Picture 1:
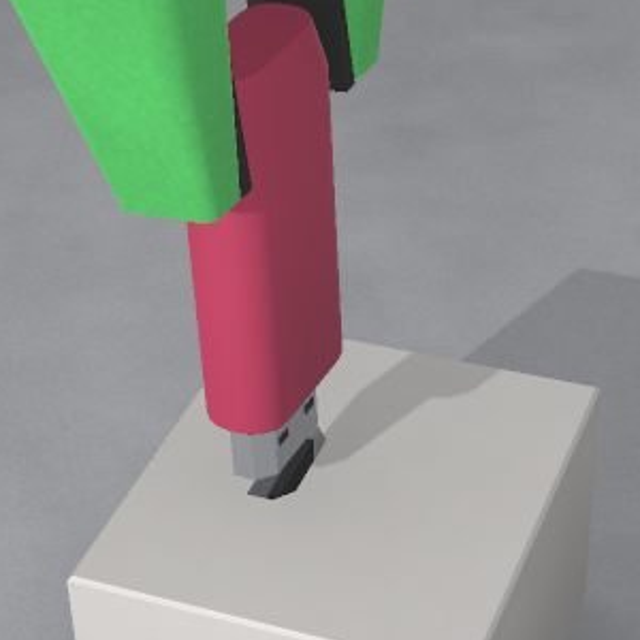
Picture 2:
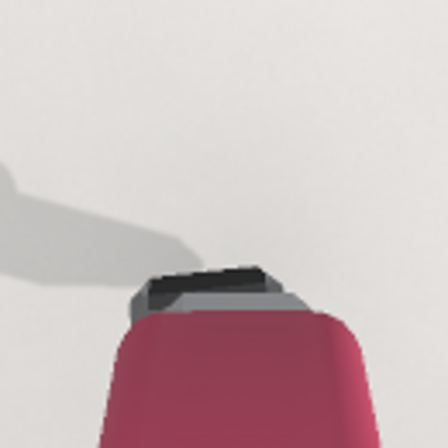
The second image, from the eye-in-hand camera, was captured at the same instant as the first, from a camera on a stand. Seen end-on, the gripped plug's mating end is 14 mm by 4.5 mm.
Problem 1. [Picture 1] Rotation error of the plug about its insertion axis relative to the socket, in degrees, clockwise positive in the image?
+6

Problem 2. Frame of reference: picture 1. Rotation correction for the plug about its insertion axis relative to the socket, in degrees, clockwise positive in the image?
-6

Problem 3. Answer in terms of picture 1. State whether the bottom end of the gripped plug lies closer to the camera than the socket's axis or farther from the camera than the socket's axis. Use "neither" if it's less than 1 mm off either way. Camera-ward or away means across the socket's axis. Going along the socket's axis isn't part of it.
closer

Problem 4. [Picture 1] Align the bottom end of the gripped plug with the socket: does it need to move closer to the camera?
no

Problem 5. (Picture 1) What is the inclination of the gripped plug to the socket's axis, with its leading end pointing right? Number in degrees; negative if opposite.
1

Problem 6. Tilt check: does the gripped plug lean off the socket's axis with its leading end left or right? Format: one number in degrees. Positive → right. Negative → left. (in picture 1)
1
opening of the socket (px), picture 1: [290, 460]
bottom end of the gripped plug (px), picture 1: [281, 445]
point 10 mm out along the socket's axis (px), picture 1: [287, 392]
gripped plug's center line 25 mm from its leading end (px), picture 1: [266, 262]
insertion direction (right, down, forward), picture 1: [0.06, 0.78, 0.62]
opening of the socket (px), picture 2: [206, 300]
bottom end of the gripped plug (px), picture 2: [238, 317]
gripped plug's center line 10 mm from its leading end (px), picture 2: [239, 375]
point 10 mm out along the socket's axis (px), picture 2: [201, 352]
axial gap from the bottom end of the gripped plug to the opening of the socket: 4.7 mm
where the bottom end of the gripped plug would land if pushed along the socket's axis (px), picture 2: [239, 294]
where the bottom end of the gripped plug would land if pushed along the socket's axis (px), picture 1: [282, 477]

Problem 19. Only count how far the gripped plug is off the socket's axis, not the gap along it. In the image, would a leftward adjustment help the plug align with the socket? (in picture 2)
Yes

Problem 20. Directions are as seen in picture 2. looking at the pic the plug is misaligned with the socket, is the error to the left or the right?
to the right
